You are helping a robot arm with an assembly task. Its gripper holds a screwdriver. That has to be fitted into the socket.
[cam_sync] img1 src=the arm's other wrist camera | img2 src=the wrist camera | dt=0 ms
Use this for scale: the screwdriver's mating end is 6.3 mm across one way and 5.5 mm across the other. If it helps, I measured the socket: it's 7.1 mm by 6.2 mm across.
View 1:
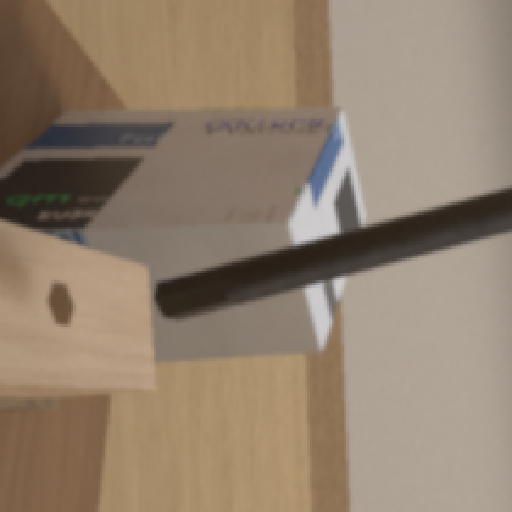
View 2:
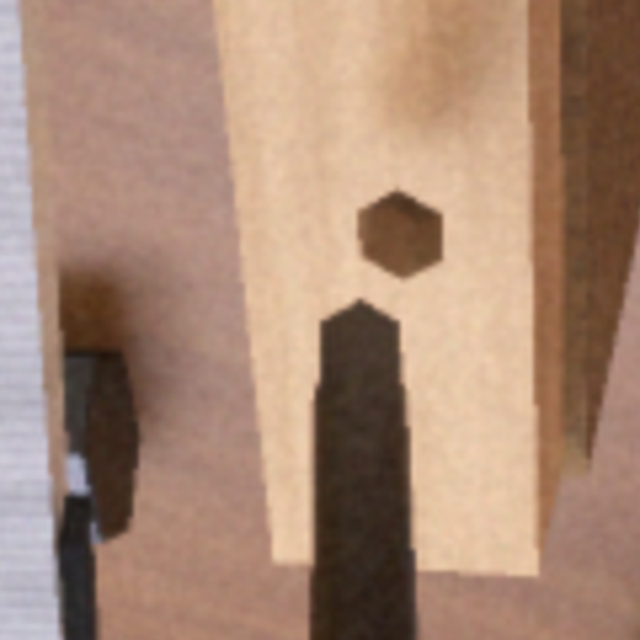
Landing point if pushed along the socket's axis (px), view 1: (61, 307)
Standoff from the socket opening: 13 mm
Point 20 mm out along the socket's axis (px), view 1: (215, 295)

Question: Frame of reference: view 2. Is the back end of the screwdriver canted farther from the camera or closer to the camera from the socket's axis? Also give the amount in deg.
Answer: Closer, 14°
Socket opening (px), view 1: (61, 303)
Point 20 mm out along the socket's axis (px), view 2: (351, 400)
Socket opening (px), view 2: (400, 235)
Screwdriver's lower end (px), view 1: (165, 302)
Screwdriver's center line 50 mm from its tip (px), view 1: (498, 212)

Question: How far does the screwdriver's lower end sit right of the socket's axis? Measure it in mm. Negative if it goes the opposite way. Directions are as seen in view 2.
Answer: -1
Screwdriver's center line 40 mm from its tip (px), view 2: (363, 614)

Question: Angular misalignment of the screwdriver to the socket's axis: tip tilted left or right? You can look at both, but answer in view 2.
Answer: Left
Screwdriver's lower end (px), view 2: (359, 342)
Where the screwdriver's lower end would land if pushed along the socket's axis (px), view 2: (392, 234)
